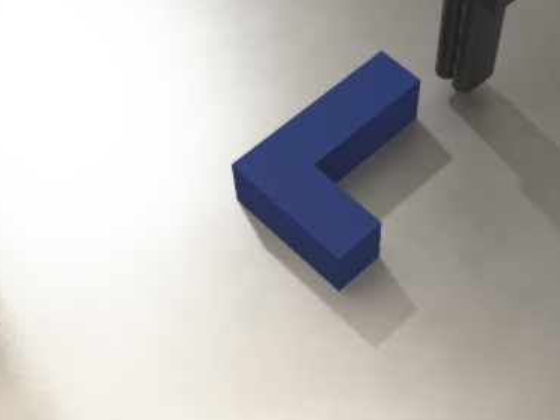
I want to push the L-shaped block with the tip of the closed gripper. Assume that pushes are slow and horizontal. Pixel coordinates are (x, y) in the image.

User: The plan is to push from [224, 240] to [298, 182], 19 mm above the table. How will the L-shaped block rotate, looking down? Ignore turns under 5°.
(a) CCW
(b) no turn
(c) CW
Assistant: b
